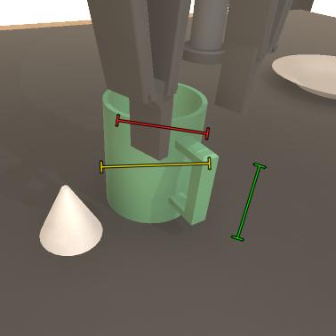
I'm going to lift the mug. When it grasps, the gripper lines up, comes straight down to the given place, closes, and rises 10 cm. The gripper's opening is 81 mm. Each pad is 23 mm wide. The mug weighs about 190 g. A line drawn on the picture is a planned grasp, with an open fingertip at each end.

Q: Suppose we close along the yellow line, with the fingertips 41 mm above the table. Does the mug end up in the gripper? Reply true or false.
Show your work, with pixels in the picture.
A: Open fingertips: [101, 166] and [209, 163]
Way in: clear.
The fingers overlap it by 45 mm from their tips.
Width at the pads: 70 mm
Once gripped, the pads press on it about 10° from head-on.
Weight: about 190 g
Center of mass: [155, 161], 12 mm horizontally from the middle of where it's gripped
The pads can hold that.
Answer: true
